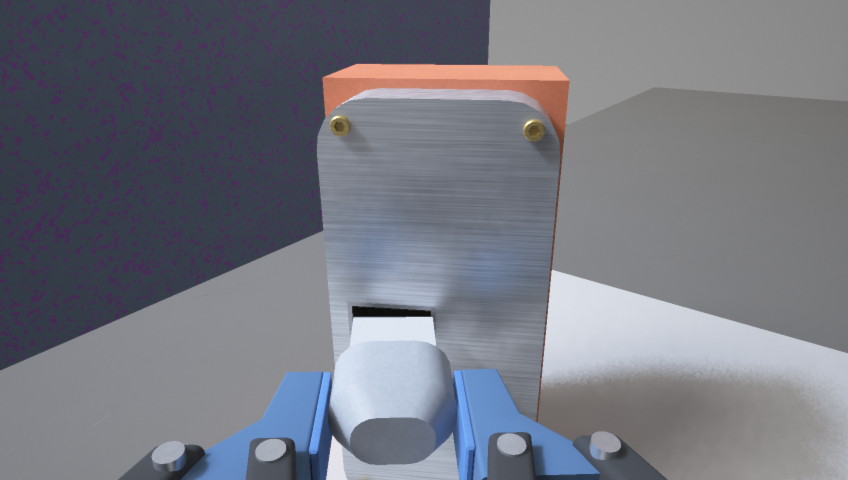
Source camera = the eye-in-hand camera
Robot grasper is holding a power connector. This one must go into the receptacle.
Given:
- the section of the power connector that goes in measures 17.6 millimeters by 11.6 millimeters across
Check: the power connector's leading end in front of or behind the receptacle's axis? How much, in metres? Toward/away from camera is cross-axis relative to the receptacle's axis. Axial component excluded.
0.0003 m in front
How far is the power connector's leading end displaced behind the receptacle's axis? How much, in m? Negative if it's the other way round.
-0.0003
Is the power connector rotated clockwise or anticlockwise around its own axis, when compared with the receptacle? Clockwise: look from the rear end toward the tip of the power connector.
Clockwise
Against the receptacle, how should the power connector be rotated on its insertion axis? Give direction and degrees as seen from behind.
Anticlockwise 2°
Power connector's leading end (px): [393, 338]
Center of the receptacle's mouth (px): [391, 331]
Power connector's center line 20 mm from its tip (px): [393, 396]
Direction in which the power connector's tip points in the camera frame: [-0.06, -0.39, 0.92]
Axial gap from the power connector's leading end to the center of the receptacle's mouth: 0.0031 m
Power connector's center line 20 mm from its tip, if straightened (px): [374, 396]
